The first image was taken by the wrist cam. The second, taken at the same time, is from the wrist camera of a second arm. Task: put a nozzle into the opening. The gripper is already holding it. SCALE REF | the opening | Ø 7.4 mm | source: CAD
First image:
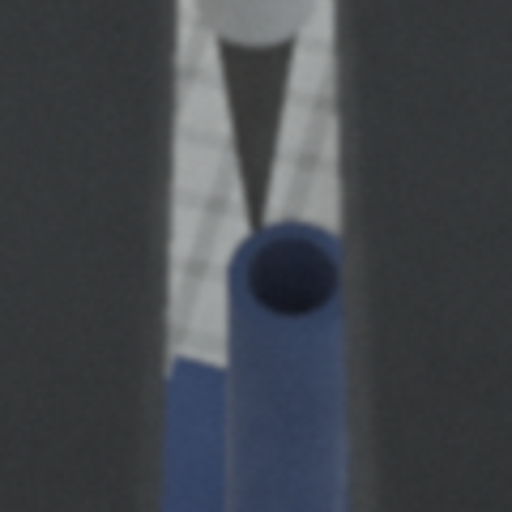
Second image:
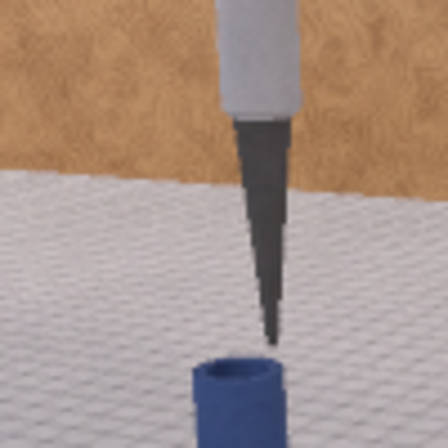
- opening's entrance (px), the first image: (292, 276)
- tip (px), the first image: (255, 225)
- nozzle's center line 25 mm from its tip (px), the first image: (255, 20)
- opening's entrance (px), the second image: (238, 369)
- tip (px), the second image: (272, 345)
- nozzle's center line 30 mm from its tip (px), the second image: (260, 85)
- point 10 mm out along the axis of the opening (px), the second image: (233, 284)
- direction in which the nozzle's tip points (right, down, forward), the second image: [0.03, 0.96, 0.28]
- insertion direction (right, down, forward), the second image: [0.04, 0.96, 0.29]
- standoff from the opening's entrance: 0.002 m
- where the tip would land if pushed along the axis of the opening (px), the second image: (273, 363)
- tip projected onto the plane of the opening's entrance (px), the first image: (255, 240)
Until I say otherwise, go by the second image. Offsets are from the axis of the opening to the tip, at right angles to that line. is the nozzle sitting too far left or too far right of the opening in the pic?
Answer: too far right
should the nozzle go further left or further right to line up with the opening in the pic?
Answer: further left
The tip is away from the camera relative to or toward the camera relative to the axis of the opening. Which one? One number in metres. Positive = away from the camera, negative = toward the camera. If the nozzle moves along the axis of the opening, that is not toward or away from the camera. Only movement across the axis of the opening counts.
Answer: 0.002
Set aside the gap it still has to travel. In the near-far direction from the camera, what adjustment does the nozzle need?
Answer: Move it nearer the camera.
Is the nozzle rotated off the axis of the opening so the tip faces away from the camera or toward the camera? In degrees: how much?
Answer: 0°
